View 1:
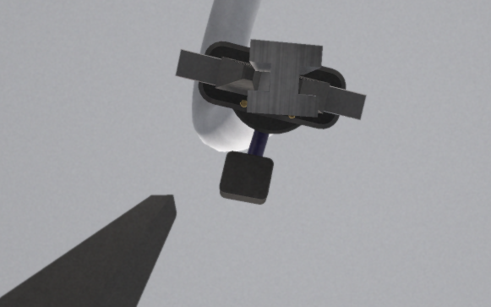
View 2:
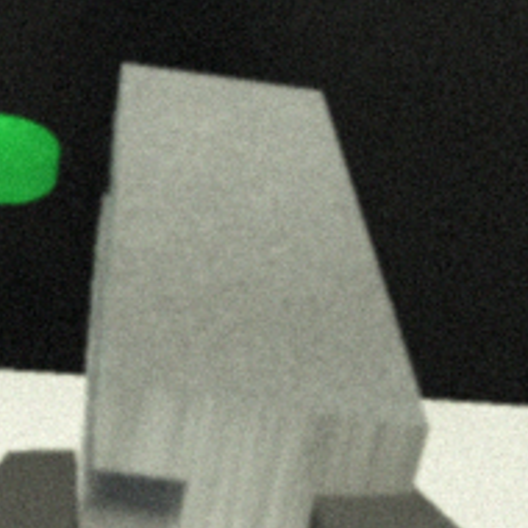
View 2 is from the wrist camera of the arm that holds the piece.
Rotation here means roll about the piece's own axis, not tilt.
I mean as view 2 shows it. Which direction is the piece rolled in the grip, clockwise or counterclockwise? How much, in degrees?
clockwise, 9.2°
